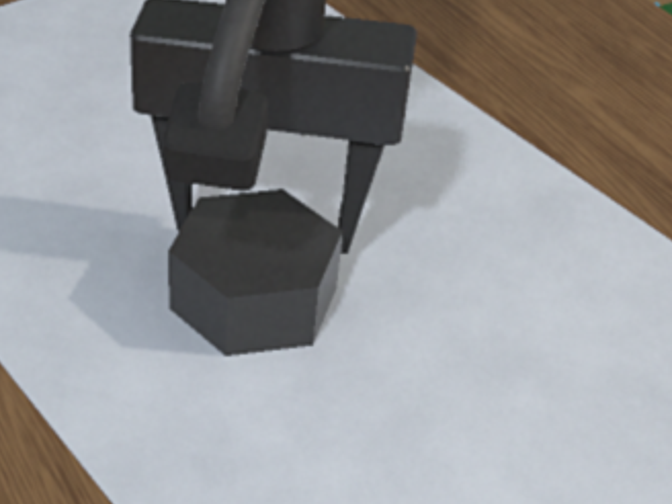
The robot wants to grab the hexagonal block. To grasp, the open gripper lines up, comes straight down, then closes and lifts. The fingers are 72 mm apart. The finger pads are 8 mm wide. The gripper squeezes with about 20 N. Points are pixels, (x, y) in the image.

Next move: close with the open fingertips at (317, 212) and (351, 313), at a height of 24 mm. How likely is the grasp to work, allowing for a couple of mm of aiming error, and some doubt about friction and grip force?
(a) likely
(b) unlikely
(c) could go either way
b
